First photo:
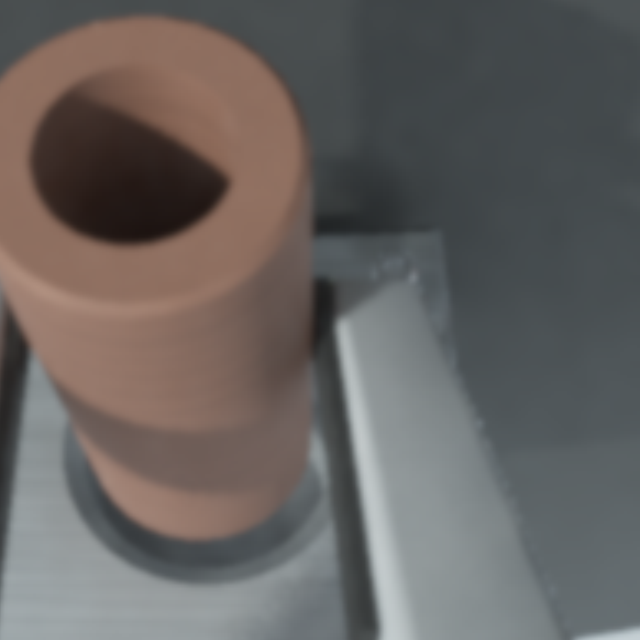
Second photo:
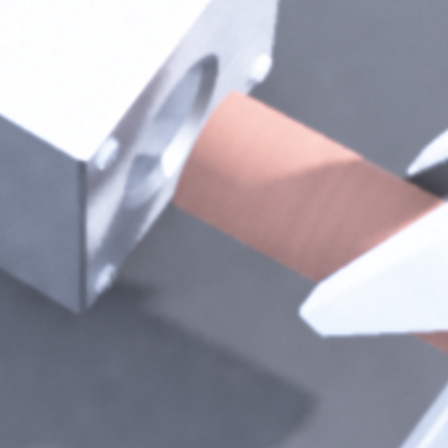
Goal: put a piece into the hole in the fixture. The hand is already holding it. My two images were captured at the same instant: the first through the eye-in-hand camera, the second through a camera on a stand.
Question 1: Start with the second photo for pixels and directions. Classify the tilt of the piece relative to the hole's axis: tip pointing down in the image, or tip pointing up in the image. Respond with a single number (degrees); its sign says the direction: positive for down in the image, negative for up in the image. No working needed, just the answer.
1
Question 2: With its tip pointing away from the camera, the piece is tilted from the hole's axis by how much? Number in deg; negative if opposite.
-3
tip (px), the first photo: (201, 436)
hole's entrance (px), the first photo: (207, 449)
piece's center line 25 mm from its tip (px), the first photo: (178, 342)
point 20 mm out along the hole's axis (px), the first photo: (201, 388)
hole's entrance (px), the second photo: (171, 132)
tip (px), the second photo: (205, 148)
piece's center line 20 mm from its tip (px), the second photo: (316, 208)
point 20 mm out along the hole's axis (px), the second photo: (279, 194)
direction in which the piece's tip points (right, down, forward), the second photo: [-0.86, -0.48, 0.18]
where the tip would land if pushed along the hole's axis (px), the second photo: (172, 129)
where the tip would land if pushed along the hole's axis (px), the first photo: (203, 452)
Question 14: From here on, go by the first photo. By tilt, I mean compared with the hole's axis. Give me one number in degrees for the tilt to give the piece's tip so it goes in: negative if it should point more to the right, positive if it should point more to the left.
+2°
